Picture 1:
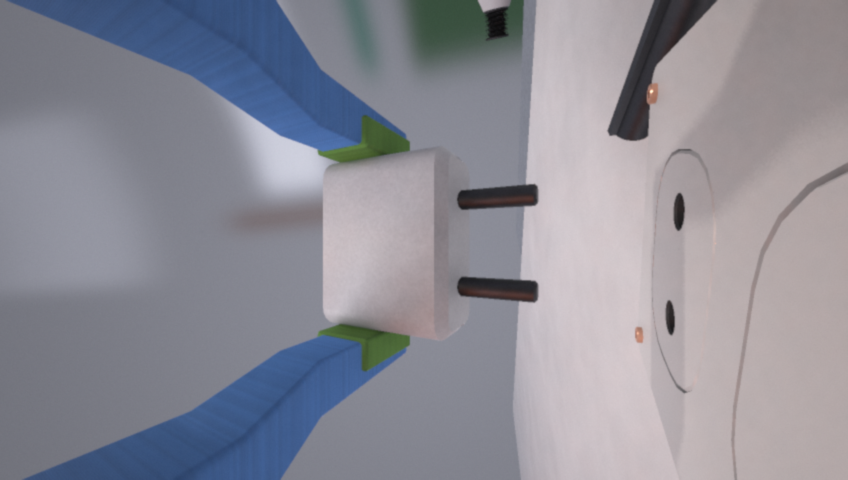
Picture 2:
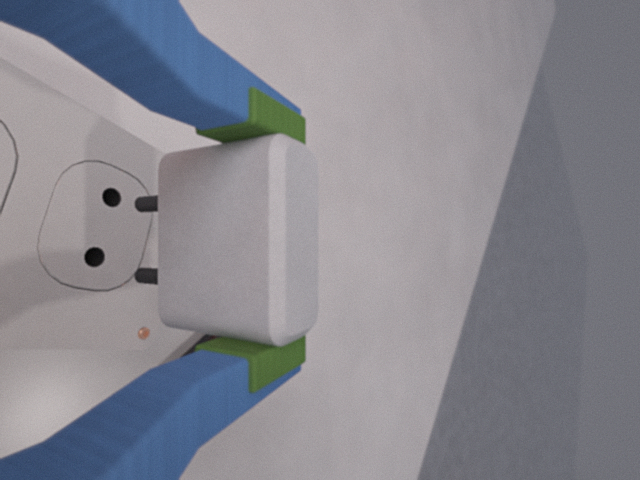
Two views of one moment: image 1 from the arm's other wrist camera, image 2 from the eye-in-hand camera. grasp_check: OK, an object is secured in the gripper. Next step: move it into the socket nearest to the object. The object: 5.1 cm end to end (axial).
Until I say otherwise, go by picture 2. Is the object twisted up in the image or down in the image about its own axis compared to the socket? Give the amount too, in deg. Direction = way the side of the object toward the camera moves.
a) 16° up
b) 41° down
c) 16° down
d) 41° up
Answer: c
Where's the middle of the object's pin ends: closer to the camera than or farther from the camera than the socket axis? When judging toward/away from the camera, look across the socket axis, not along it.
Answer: Closer
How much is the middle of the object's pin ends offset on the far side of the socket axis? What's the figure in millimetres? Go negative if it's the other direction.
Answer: -3.0
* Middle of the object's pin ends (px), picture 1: (537, 243)
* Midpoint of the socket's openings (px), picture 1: (674, 267)
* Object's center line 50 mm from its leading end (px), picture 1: (343, 243)
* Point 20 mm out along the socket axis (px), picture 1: (546, 263)
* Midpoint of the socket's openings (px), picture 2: (103, 226)
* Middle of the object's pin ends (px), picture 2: (140, 240)
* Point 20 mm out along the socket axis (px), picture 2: (146, 225)
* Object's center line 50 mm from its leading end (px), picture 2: (300, 240)
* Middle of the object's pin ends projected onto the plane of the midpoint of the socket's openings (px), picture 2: (93, 240)
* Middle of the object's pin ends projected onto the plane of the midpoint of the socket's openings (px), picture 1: (679, 243)
